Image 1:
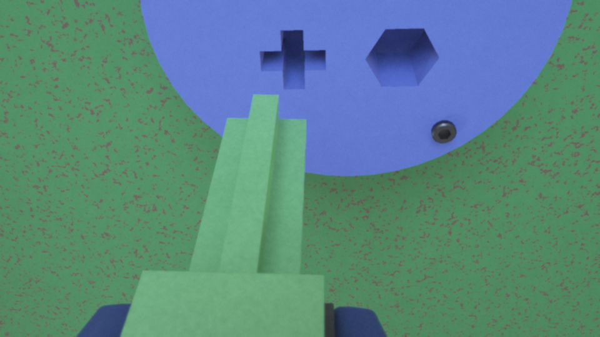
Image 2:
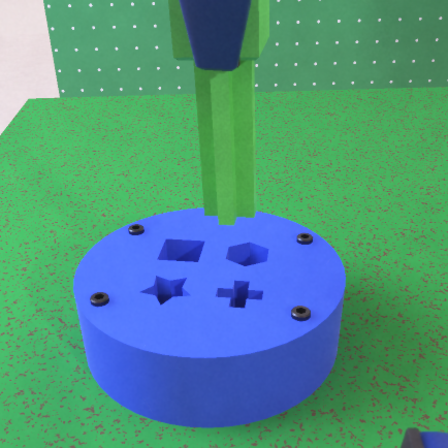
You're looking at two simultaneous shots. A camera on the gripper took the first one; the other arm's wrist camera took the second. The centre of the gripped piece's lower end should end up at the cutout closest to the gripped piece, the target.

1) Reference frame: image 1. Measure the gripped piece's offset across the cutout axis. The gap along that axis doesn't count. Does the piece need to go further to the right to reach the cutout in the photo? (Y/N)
Y
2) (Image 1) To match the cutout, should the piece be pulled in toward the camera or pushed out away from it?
Pushed out
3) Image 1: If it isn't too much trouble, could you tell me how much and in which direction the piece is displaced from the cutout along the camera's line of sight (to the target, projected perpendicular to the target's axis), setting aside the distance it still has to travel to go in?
2 mm toward the camera
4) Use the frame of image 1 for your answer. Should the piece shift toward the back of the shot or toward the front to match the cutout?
Toward the back
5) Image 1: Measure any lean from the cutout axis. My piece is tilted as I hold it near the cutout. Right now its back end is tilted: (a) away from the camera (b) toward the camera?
b
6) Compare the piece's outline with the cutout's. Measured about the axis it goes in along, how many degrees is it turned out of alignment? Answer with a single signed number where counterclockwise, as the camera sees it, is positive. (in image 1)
-2.1 degrees
